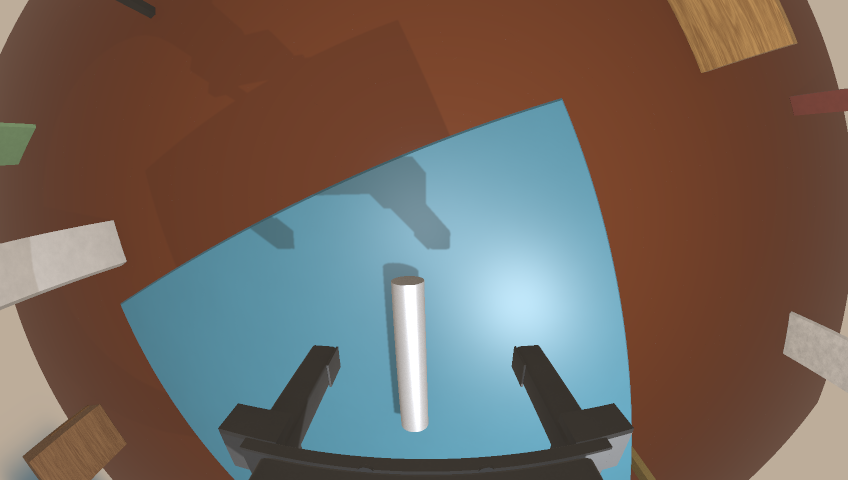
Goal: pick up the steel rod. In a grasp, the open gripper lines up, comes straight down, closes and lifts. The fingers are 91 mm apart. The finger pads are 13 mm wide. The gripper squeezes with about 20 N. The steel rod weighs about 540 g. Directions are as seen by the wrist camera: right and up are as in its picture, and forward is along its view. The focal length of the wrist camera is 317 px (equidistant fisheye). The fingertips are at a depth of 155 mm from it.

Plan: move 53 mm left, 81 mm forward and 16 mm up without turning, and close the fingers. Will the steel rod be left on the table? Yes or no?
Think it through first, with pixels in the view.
Open fingertips: (301, 297) and (416, 300)
Their height above the table: 17 mm
Way in: a finger hits the steel rod at (416, 311).
Answer: Yes
